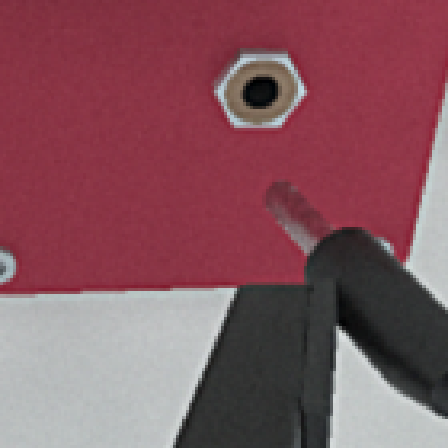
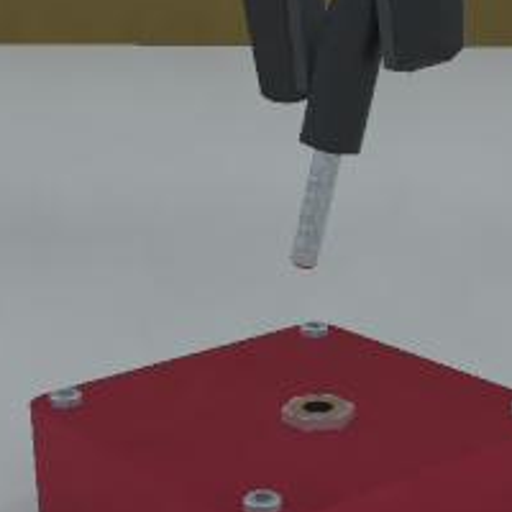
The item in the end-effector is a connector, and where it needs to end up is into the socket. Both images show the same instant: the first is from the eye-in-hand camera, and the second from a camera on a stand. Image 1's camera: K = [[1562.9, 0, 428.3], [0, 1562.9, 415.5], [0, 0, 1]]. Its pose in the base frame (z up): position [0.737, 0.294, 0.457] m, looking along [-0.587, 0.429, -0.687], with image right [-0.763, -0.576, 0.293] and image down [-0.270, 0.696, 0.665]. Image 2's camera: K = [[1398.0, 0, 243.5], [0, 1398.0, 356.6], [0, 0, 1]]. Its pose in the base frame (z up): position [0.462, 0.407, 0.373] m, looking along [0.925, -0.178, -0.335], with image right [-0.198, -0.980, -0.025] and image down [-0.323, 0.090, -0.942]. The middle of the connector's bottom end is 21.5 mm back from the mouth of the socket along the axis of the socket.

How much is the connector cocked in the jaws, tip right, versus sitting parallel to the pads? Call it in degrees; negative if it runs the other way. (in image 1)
-26

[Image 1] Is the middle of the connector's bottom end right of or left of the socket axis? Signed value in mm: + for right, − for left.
-3

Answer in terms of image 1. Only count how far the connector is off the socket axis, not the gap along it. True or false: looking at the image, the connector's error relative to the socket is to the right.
False

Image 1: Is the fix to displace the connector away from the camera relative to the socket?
Yes

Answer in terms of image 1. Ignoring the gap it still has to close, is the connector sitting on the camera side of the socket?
Yes

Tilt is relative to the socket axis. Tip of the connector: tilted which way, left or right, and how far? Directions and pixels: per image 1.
12° to the left

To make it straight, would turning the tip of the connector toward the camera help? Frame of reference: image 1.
Yes

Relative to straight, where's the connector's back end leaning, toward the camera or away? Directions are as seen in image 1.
It's leaning toward the camera.

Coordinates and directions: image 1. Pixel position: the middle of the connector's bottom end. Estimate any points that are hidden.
(278, 195)

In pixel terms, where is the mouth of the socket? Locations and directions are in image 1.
(261, 92)

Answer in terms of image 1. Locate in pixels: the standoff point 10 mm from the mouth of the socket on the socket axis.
(279, 136)

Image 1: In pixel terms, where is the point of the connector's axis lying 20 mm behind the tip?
(352, 275)

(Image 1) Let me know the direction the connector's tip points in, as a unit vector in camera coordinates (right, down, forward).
[-0.45, -0.51, 0.73]

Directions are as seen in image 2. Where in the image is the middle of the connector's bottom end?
(302, 265)

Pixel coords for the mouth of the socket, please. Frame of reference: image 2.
(317, 407)

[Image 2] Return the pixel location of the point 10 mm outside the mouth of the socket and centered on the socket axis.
(317, 344)

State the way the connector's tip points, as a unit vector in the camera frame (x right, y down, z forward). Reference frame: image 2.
[-0.20, 0.92, 0.33]

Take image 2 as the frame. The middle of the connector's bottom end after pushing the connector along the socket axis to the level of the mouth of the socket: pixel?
(304, 402)

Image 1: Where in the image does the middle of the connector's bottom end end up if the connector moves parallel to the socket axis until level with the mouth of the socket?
(237, 93)
